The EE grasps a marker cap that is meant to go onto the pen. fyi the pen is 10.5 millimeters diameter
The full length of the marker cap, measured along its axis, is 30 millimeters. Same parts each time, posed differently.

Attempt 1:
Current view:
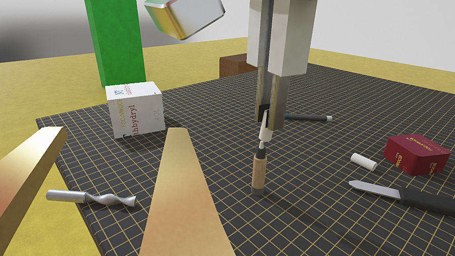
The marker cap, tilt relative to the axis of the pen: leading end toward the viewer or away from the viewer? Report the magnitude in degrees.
0°
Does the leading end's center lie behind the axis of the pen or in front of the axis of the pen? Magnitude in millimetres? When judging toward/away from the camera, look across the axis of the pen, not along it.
3 mm in front
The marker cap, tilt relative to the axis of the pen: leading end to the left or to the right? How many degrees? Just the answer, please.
6° left
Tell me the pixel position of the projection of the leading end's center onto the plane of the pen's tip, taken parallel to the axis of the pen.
[264, 143]

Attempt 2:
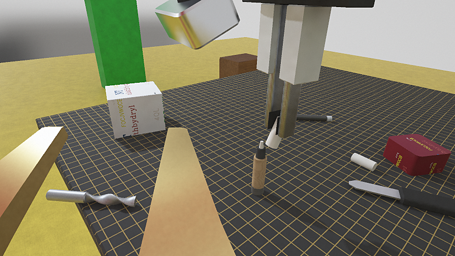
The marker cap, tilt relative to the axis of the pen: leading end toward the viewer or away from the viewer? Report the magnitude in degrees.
13° toward
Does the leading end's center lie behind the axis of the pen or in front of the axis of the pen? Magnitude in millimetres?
12 mm in front
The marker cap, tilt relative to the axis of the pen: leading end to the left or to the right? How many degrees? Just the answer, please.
18° left
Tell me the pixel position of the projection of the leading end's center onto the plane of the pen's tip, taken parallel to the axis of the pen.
[270, 147]

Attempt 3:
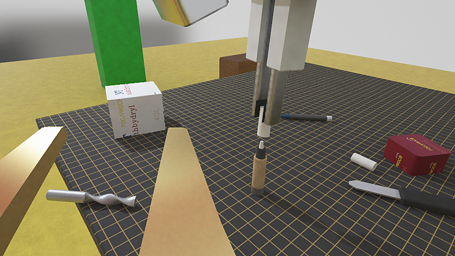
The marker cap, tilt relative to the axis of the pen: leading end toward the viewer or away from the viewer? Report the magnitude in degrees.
10° toward
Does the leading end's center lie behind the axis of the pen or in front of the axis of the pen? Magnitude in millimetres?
1 mm in front
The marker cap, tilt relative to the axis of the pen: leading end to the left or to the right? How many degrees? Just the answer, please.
2° left
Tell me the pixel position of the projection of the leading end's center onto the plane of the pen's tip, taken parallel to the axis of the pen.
[262, 141]

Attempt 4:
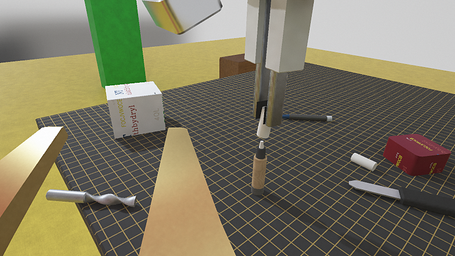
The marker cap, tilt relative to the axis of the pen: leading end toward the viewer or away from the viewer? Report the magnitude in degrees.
2° toward
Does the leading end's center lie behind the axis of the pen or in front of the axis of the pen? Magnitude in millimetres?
2 mm in front
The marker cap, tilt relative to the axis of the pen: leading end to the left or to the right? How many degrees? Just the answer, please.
7° left
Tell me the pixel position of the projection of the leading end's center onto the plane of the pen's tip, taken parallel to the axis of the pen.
[262, 142]

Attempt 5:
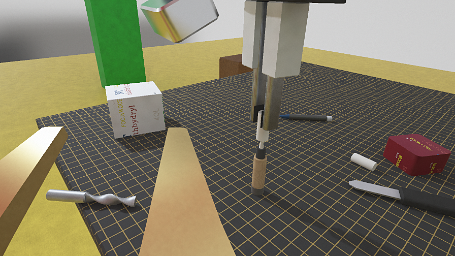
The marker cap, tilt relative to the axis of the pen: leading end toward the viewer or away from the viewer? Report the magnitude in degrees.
0°
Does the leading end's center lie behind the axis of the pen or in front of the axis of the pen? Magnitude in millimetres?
0 mm
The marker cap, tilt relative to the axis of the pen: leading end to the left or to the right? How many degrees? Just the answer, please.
0°
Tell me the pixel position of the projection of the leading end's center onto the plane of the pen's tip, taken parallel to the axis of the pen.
[261, 141]

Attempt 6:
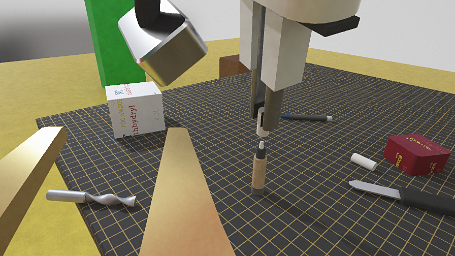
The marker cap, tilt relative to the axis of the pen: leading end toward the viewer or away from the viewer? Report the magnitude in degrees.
17° away
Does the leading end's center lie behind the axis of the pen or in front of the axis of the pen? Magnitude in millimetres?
0 mm
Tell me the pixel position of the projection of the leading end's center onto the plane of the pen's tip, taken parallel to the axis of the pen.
[261, 141]

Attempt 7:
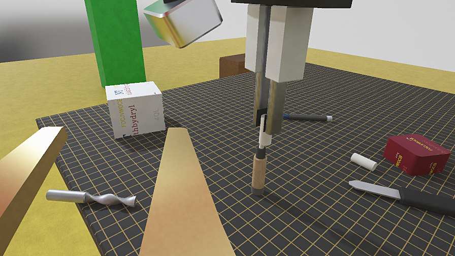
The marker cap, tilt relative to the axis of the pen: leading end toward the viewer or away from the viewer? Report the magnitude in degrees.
0°
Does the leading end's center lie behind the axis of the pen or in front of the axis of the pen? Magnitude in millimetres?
3 mm in front
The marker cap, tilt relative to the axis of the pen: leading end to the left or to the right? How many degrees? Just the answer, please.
0°
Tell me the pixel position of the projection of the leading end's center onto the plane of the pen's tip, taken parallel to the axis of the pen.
[264, 142]

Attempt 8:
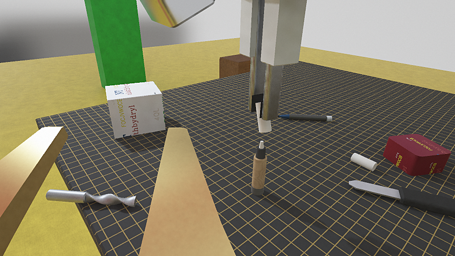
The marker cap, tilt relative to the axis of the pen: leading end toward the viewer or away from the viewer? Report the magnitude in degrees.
17° toward
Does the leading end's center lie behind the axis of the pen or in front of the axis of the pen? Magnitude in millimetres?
3 mm in front
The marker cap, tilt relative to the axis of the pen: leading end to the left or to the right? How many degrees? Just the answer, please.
12° right
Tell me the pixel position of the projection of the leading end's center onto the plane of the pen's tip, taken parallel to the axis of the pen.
[264, 143]
